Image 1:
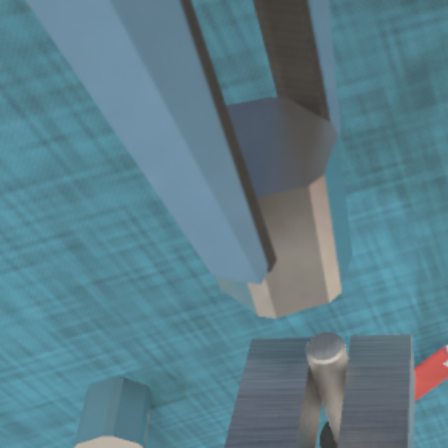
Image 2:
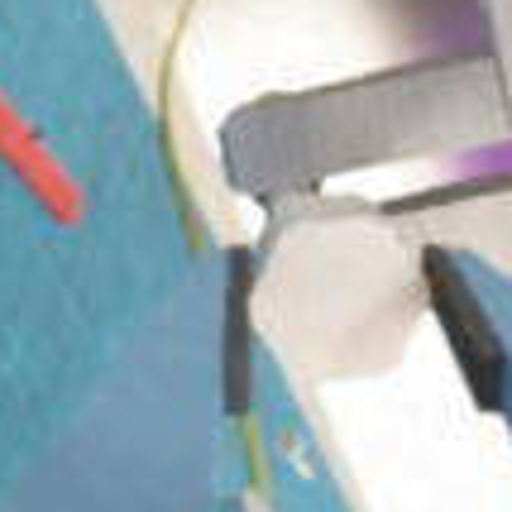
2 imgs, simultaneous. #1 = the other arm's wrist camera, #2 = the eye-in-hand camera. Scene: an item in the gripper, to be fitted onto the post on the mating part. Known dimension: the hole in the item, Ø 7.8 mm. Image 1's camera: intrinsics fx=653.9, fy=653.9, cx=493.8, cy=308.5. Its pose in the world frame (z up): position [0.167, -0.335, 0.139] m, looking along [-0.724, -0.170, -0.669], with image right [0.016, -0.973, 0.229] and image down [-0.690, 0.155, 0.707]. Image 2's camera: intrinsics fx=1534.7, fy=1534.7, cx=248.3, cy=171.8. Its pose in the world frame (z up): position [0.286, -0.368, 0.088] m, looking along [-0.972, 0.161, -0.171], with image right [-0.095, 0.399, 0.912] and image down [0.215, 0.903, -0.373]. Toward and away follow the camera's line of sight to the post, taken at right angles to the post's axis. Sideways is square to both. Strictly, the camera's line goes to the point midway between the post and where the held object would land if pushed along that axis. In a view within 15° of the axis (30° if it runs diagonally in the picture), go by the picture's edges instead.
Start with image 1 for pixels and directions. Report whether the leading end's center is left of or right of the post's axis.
left
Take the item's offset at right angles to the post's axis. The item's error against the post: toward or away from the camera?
Toward
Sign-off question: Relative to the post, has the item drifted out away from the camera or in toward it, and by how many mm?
In toward the camera, 3.8 mm
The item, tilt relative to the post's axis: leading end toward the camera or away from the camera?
away
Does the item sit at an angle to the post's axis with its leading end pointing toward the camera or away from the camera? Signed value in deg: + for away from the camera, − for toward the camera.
2
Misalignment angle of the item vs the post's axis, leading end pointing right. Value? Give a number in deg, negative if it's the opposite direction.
-3
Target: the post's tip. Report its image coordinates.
[324, 346]
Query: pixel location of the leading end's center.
[286, 266]
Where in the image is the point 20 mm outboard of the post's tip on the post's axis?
[305, 278]
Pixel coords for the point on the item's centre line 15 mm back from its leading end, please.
[269, 194]
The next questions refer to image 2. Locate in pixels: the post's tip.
[289, 220]
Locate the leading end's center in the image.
[329, 264]
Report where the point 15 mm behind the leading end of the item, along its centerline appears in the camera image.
[336, 287]
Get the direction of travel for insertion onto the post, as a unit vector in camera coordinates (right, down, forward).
[0.00, -0.18, 0.98]
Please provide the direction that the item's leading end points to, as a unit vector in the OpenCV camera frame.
[0.00, -0.12, 0.99]
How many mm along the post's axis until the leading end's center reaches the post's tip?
28.0 mm
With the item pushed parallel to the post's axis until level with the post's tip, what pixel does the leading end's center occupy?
[319, 219]
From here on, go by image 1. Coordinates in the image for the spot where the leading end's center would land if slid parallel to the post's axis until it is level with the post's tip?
[318, 365]
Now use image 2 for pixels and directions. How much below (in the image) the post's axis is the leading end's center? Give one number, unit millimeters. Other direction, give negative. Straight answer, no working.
-0.2
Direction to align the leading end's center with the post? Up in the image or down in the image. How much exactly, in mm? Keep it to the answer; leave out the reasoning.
down, 0.2 mm
